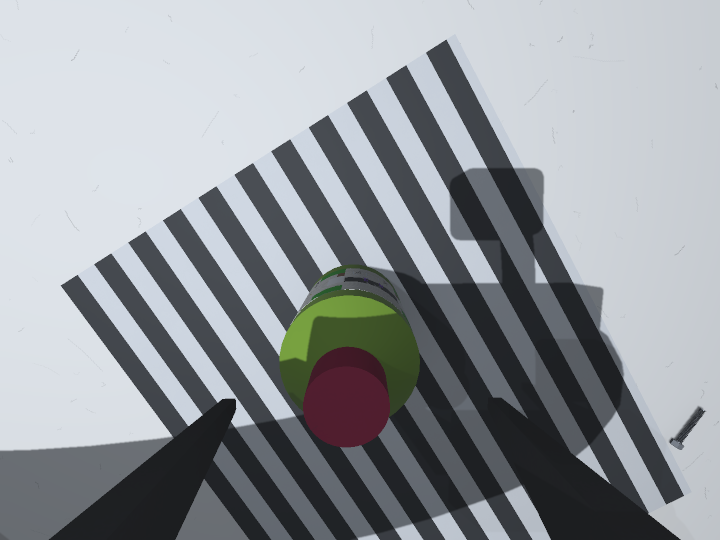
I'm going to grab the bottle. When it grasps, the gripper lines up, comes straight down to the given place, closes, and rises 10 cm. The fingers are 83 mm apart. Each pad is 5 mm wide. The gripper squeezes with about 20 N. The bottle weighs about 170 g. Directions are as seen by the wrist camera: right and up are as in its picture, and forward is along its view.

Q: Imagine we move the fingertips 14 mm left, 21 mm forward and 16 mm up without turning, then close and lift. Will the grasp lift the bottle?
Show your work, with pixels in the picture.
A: Open fingertips: (217, 342) and (434, 341)
Their height above the table: 89 mm
Way in: clear.
The fingers overlap it by 27 mm from their tips.
They meet a corner or a slope.
That's too steep for friction to hold.
Answer: No.

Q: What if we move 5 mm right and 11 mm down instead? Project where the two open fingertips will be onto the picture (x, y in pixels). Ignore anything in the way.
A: (250, 436) and (502, 435)

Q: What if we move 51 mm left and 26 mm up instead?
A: (82, 325) and (334, 324)

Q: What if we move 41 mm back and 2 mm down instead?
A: (177, 475) and (548, 473)
